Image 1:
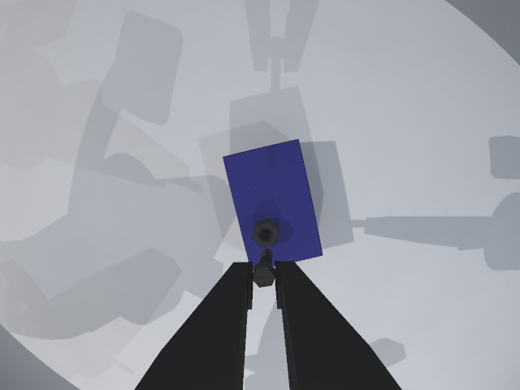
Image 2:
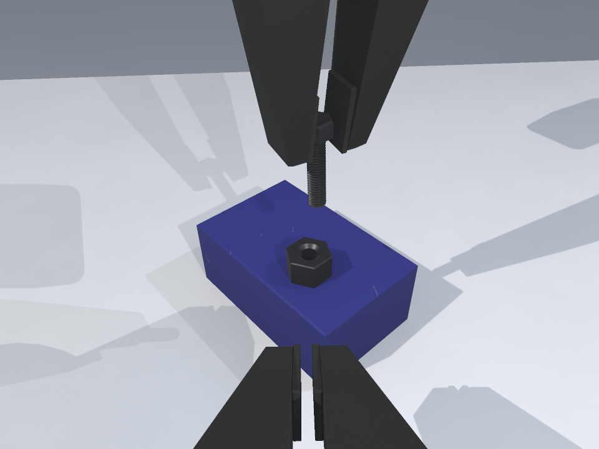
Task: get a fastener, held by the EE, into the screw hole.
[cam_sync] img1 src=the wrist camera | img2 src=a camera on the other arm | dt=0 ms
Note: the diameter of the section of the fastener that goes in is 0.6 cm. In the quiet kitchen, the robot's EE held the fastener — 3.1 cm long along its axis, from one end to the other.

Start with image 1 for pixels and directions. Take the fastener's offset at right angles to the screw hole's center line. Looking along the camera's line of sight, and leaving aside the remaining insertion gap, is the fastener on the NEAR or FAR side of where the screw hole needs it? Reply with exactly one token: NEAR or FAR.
FAR
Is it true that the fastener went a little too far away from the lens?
Yes
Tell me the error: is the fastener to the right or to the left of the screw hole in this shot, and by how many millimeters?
To the right, 1 millimeter
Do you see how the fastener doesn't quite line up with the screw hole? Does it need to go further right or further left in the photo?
It needs to go further left.
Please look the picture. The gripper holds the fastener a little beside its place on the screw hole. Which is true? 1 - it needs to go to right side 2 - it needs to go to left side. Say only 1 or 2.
2
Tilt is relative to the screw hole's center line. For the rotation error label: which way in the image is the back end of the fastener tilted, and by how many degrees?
Left, 2°
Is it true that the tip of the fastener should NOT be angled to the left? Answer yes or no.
no
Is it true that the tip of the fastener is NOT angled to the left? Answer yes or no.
yes
